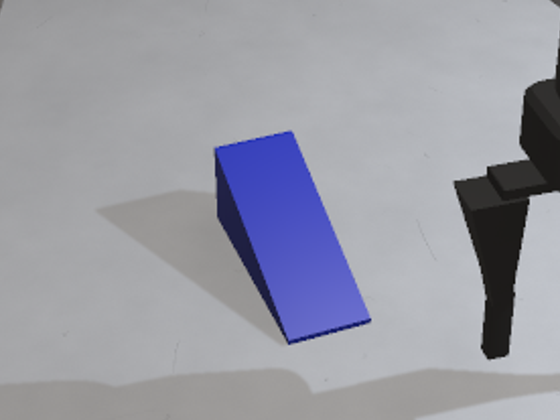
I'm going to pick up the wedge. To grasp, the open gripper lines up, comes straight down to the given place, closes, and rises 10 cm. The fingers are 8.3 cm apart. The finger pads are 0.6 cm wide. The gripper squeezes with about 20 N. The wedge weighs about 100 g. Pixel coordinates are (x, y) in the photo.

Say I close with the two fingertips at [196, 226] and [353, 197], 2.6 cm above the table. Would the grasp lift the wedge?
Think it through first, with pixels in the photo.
Way in: clear.
The fingers overlap it by 0.6 cm from their tips.
Width at the pads: 4.3 cm
Once gripped, the pads press on it about 5° from head-on.
Weight: about 100 g
Center of mass: [279, 226], 0.1 cm horizontally from the middle of where it's gripped
The pads can hold that.
Answer: Yes.
